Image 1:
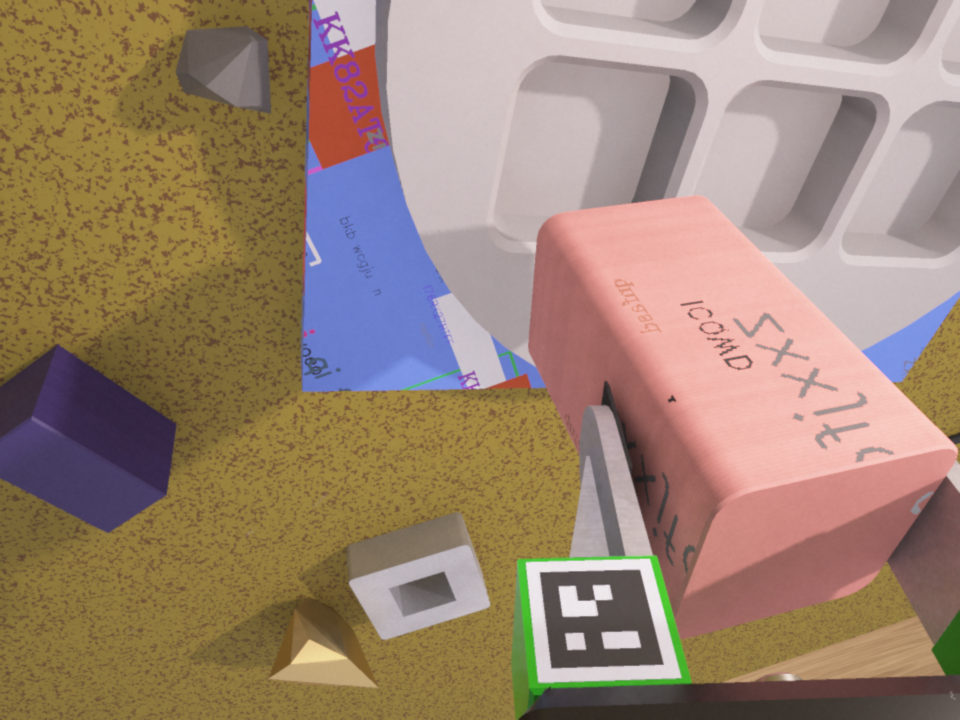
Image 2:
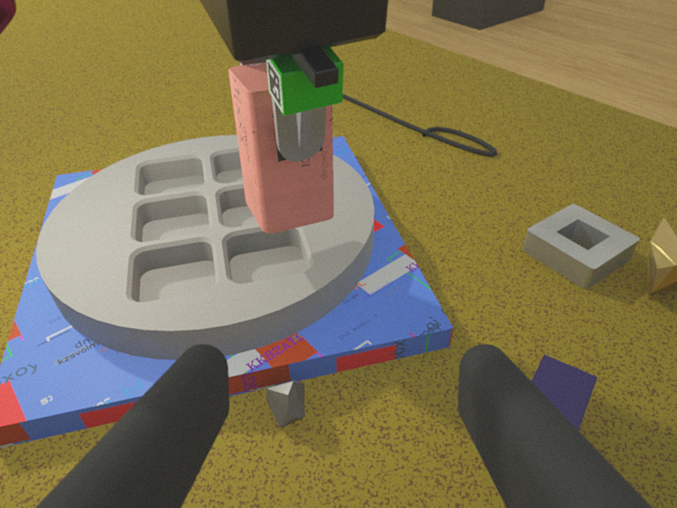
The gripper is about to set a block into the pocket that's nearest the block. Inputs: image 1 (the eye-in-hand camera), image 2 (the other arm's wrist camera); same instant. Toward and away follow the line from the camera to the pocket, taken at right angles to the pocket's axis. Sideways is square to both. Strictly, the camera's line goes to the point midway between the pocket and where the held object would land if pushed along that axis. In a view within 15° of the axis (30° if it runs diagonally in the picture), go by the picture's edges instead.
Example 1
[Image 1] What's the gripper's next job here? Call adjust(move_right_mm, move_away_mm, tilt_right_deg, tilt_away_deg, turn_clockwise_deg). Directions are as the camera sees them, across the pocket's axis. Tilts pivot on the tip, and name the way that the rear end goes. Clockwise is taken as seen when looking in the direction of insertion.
adjust(10.5, -10.0, -1, -3, 9)

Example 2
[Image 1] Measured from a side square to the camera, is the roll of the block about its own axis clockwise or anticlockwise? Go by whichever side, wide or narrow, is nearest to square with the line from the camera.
clockwise

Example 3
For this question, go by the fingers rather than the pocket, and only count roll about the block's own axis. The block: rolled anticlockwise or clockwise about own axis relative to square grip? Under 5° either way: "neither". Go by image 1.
neither
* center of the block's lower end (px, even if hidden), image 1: x=615, y=281
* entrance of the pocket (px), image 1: x=594, y=166
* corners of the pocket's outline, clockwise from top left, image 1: x=526, y=61, x=709, y=82, x=649, y=250, x=489, y=244
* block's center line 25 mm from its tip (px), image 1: x=668, y=357
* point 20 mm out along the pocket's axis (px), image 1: x=627, y=208
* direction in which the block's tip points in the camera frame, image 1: [-0.26, -0.65, 0.72]
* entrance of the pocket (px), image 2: x=266, y=250
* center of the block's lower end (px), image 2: x=289, y=208
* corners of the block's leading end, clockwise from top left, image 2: x=245, y=199, x=309, y=185, x=336, y=218, x=265, y=235
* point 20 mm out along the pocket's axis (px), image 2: x=262, y=220
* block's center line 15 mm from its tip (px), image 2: x=287, y=182
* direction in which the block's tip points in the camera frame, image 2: [0.00, 0.80, 0.60]
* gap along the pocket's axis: 2.47 cm
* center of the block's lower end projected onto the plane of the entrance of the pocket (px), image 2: x=293, y=246
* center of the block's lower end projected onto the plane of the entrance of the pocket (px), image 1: x=578, y=224

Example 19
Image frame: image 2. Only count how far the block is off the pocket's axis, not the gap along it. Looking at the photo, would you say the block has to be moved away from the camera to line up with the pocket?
No

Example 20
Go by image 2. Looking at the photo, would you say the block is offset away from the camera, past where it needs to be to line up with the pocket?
Yes
